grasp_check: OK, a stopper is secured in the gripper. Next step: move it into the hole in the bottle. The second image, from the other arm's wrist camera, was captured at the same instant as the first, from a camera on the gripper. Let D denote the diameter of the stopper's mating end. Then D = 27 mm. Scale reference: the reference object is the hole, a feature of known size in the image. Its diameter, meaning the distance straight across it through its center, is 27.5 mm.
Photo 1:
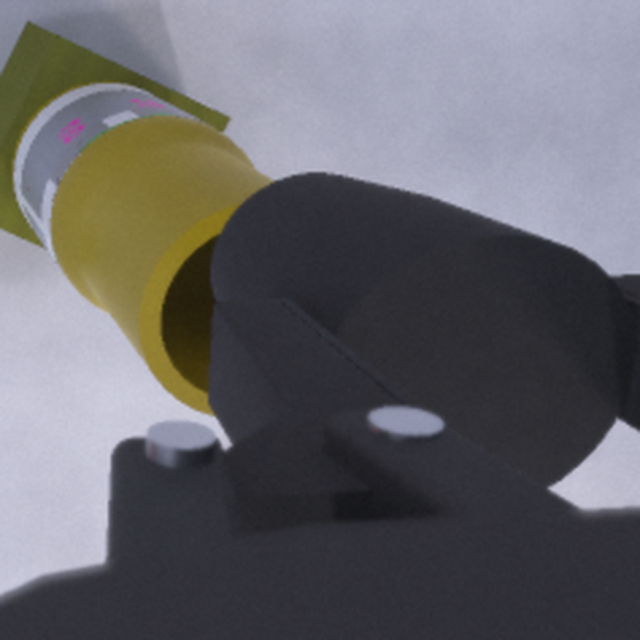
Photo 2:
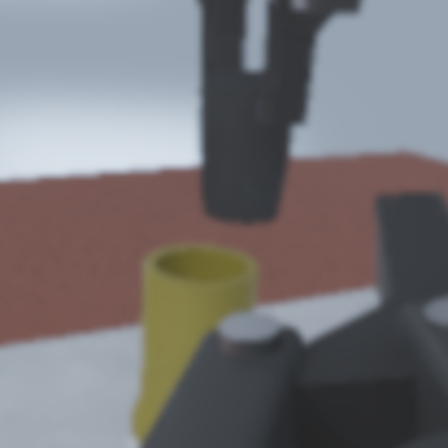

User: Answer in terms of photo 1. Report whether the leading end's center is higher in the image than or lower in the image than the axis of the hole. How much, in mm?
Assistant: 12.1 mm higher
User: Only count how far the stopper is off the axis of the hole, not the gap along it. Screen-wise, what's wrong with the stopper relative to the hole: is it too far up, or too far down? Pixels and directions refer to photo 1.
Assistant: It's too far up on the screen.
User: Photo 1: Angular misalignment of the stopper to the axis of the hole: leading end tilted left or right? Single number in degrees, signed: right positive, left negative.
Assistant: 0
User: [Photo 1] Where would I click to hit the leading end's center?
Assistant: x=302, y=261
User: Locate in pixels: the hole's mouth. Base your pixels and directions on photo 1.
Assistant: x=257, y=313
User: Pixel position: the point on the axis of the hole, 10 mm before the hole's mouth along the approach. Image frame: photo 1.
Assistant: x=284, y=337
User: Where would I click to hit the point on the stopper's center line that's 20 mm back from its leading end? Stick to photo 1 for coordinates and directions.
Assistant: x=374, y=312
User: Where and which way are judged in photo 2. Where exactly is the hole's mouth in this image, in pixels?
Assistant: x=201, y=264
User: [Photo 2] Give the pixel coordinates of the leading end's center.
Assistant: x=240, y=212
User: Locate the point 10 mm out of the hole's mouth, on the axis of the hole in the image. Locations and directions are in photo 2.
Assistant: x=203, y=232
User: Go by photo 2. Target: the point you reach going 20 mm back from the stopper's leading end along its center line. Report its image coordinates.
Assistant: x=245, y=146
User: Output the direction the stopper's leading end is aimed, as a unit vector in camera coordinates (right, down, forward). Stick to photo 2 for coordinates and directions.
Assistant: [-0.05, 0.94, 0.32]
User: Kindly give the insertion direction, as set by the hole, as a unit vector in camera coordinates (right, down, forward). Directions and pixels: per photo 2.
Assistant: [-0.05, 0.94, 0.32]
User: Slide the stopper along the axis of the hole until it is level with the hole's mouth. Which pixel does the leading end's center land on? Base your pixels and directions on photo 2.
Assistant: x=237, y=259
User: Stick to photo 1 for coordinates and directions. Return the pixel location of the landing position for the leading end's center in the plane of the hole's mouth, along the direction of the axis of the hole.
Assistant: x=260, y=231
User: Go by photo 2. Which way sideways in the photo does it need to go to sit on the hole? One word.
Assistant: left
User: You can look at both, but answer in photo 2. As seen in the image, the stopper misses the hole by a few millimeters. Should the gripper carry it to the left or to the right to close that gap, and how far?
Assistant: To the left, 10.3 mm
